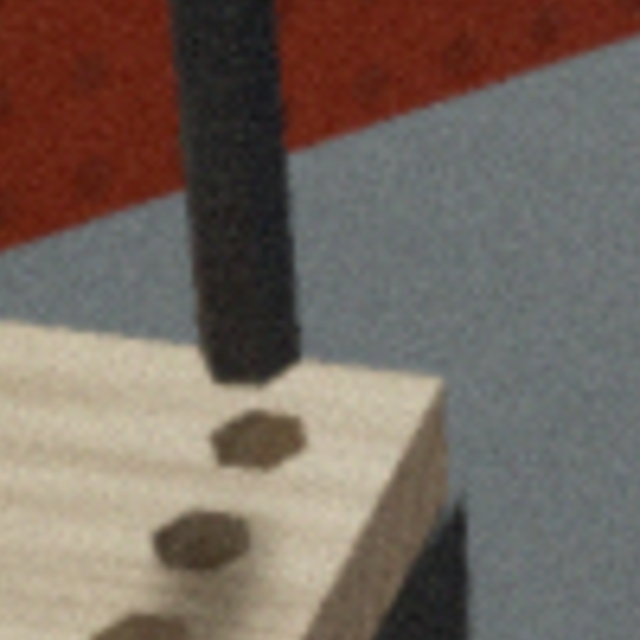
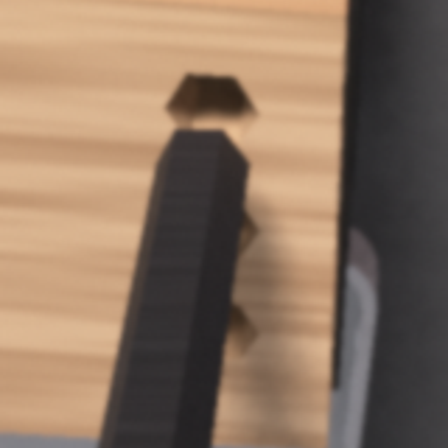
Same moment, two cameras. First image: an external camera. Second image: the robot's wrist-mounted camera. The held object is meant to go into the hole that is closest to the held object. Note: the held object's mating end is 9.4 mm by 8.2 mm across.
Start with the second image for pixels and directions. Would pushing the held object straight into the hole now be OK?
No. Turn the held object 5 degrees clockwise, as seen from its rear end. Then slide it straight in.
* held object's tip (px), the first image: [251, 363]
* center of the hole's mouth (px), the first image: [258, 440]
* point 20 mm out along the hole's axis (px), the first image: [241, 252]
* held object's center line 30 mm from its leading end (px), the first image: [227, 68]
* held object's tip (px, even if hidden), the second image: [203, 160]
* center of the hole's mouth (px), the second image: [212, 111]
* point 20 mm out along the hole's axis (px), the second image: [191, 229]
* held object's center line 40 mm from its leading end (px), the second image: [156, 437]
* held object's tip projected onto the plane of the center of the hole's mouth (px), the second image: [212, 112]
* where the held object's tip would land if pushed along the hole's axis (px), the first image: [258, 441]
